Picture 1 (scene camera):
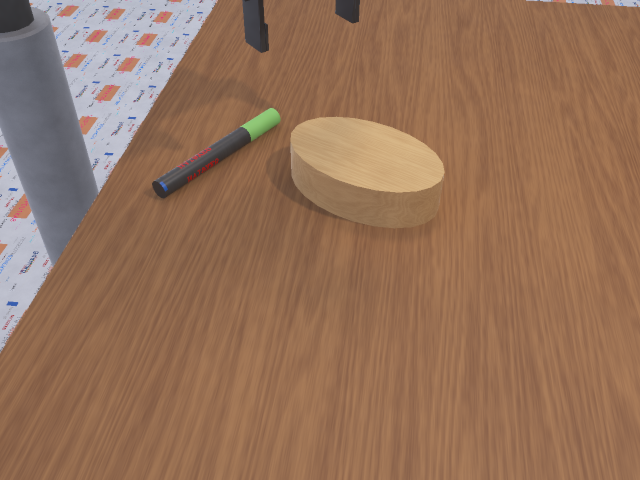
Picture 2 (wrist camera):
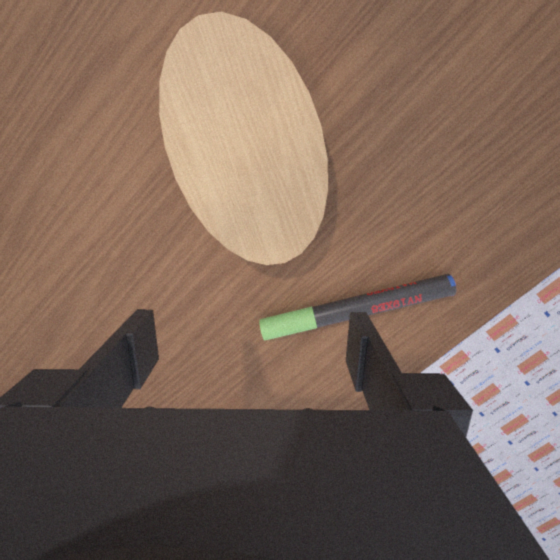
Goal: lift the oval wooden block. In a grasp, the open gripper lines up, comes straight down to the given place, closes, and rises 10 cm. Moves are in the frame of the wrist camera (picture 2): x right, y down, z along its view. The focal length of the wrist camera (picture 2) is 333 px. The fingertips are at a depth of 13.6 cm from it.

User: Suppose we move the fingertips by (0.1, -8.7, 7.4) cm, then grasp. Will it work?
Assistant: No

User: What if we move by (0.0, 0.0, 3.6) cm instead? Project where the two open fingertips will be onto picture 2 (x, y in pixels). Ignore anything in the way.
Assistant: (182, 323) and (333, 325)

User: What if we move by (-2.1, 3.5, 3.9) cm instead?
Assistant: (144, 388) and (293, 390)
